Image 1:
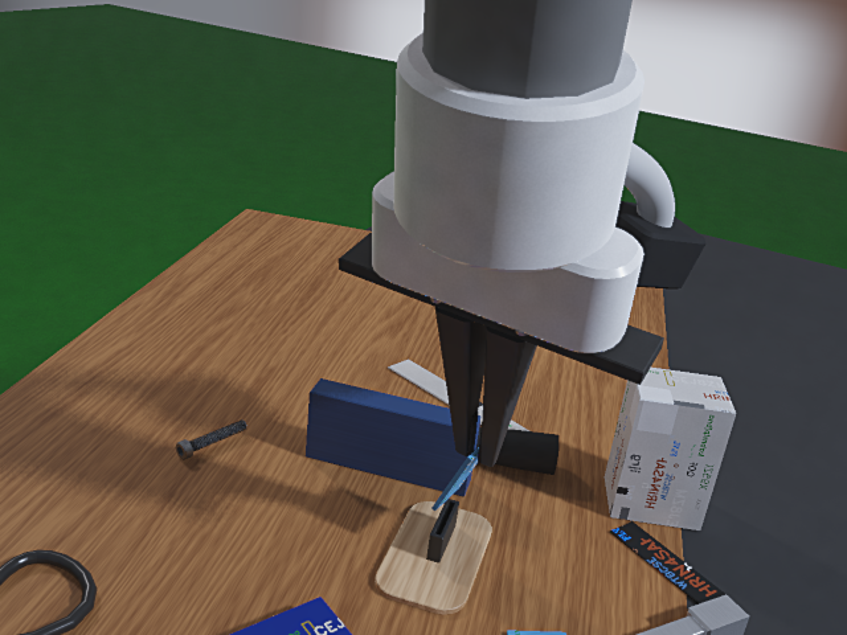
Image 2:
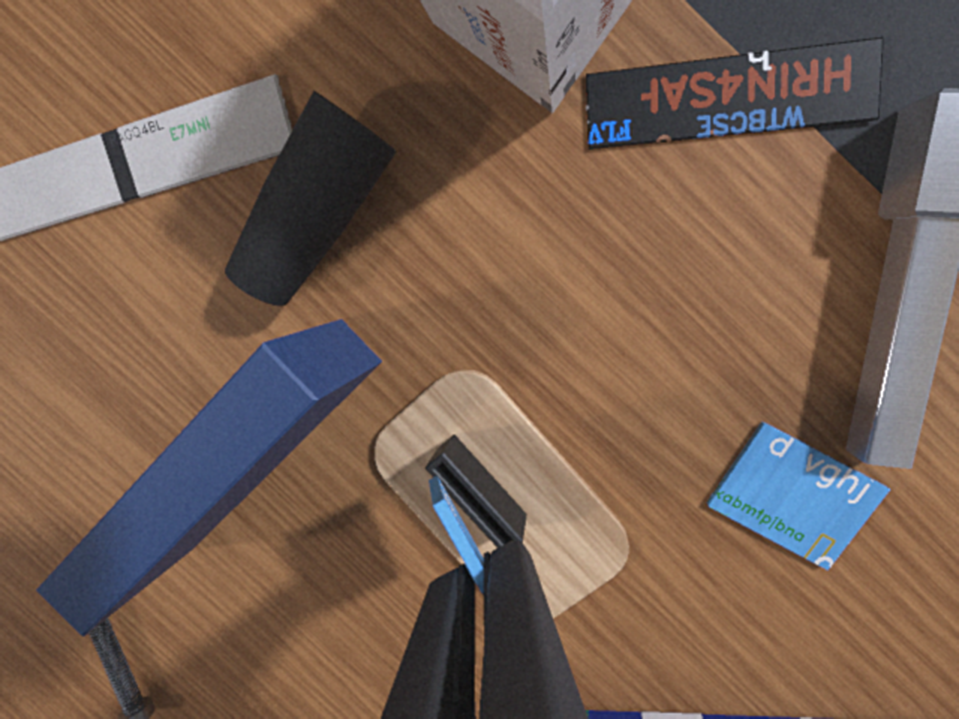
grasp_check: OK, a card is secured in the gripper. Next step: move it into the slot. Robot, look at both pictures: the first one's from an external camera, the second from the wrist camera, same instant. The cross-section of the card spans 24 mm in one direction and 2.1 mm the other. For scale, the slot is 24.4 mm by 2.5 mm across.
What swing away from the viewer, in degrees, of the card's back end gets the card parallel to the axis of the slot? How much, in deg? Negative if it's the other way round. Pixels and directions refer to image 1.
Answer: +2

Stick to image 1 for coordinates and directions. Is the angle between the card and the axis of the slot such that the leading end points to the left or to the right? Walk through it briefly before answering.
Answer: Leading end at (445, 498)
20 mm back along its center line: (467, 467)
If it were straight, that would be at (450, 460)
The difference has a component of 17.6 px to the right
At about 2.34 px/mm, that's 17.6 / 2.34 = 7.5 mm
Its back end leans asin(7.5 / 20) = 22° that way, so its leading end points to the left
Answer: left

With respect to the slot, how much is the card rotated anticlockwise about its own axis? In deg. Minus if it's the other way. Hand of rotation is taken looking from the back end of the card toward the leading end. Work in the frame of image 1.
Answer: -12
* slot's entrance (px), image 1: (445, 517)
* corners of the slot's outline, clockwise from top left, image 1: (449, 500), (455, 502), (440, 534), (434, 533)
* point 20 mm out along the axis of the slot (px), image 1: (450, 480)
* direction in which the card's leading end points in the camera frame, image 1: [-0.47, 0.76, 0.45]
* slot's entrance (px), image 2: (473, 505)
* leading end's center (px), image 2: (460, 526)
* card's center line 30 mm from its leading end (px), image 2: (474, 565)
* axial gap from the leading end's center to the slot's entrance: 9.4 mm
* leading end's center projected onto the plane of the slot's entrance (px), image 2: (467, 507)
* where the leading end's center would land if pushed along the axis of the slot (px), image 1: (442, 515)

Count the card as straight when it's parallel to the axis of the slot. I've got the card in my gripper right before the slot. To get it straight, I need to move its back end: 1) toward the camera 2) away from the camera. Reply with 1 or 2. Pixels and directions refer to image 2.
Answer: 2

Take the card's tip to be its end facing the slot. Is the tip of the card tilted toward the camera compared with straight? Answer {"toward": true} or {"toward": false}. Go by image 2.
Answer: {"toward": false}
